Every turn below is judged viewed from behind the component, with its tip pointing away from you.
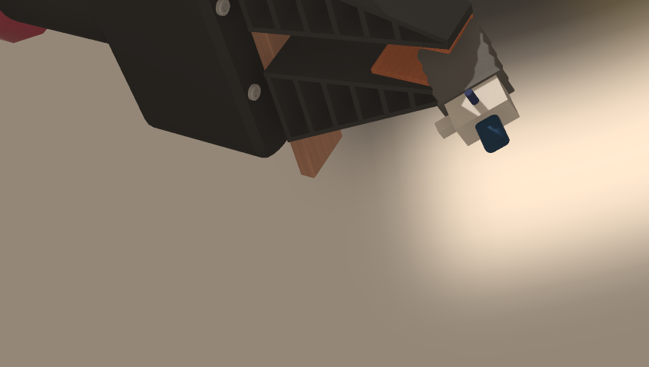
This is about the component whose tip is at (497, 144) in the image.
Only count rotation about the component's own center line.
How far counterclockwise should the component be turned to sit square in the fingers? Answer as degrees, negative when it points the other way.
+18.5
